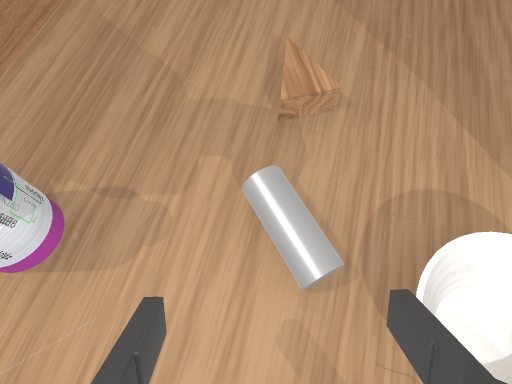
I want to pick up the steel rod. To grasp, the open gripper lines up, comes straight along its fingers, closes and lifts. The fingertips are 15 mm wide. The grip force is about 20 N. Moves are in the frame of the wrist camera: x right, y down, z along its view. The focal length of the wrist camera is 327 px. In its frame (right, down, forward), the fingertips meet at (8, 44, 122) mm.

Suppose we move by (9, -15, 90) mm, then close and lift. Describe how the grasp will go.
It's held firmly, and lifts cleanly.

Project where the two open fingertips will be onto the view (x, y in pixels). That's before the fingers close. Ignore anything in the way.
(218, 239) and (346, 236)

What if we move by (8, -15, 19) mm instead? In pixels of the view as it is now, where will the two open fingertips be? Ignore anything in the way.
(197, 264) and (389, 258)

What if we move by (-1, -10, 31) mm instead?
(182, 268) and (359, 263)

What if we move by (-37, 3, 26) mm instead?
(99, 301) and (284, 295)

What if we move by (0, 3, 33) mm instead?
(184, 295) and (359, 290)
